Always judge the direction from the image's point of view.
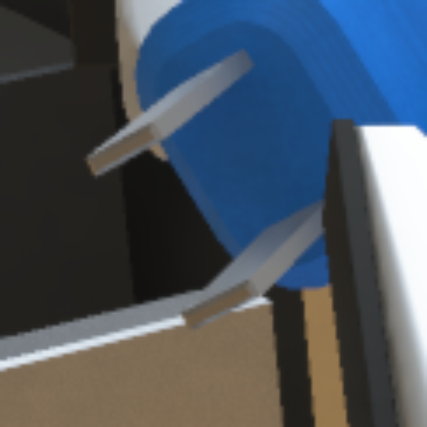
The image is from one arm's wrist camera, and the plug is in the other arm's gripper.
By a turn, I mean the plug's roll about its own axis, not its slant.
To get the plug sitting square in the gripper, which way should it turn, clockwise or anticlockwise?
clockwise
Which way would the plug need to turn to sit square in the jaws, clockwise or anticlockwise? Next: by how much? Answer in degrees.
clockwise, 28.3°
